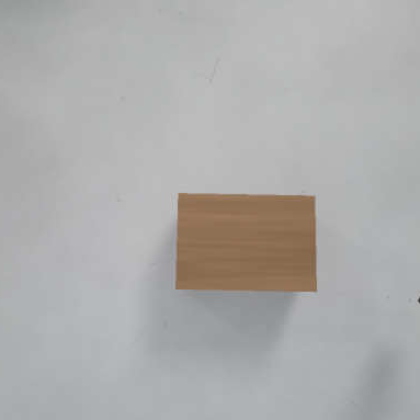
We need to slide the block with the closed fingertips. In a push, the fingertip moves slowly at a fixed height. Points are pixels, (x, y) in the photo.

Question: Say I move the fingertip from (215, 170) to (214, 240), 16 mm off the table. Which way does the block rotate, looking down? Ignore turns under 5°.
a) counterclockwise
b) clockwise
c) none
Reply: a
